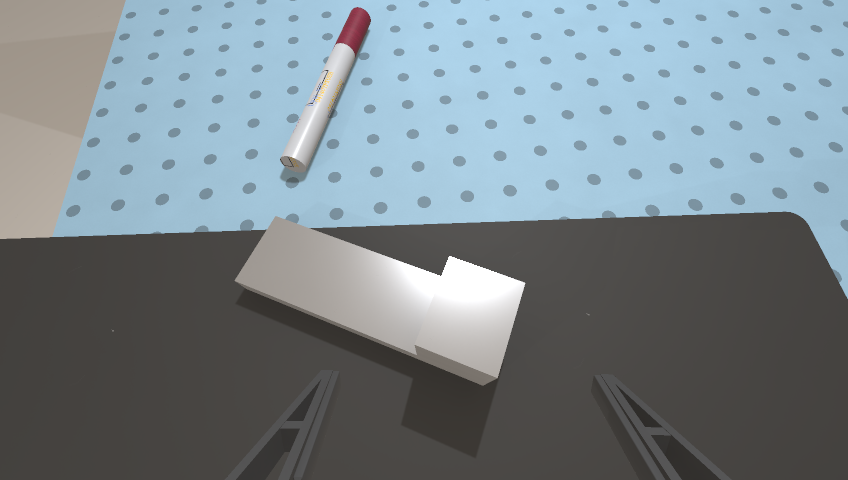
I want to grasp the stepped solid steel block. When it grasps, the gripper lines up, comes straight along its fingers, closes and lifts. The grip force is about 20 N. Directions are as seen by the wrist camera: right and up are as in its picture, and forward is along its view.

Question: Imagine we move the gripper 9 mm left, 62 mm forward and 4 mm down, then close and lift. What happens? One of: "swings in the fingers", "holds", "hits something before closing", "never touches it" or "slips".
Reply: swings in the fingers

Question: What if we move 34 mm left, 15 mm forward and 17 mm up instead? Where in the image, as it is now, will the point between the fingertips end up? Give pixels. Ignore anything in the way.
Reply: (357, 313)

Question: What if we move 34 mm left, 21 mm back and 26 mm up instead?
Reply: (331, 302)
